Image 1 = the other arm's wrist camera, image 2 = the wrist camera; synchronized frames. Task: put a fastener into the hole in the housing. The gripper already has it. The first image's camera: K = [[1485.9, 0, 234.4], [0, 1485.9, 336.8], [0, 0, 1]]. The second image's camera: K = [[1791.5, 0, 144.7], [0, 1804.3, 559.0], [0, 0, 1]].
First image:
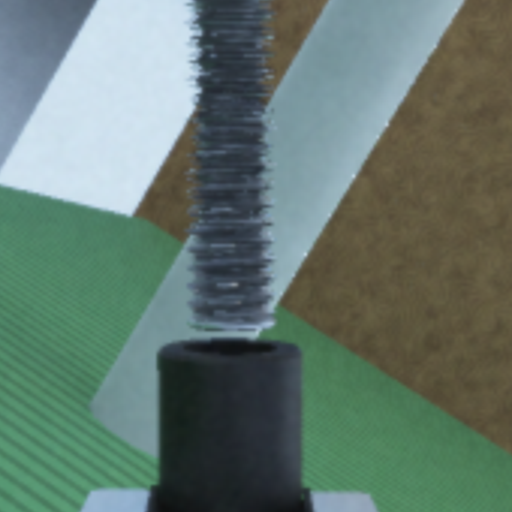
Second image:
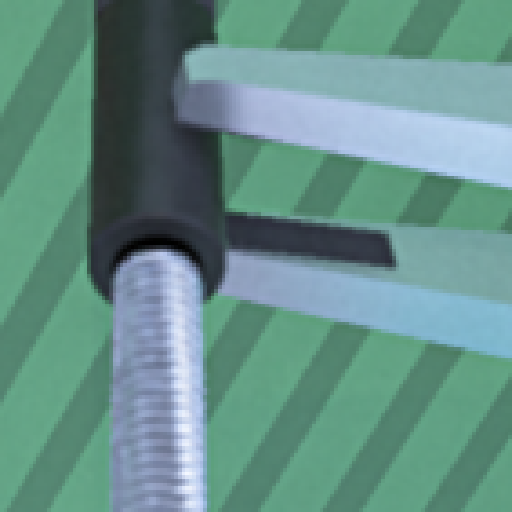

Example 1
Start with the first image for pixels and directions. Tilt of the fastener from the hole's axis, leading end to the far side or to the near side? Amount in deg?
0 degrees
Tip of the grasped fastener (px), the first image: (231, 326)
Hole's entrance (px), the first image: (230, 347)
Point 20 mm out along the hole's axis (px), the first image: (230, 114)
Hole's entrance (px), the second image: (157, 269)
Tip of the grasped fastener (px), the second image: (157, 282)
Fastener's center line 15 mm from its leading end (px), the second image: (158, 405)
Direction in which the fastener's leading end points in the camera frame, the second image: [0.00, -0.78, 0.63]
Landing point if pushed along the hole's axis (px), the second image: (157, 268)
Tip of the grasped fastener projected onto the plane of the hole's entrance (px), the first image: (231, 347)
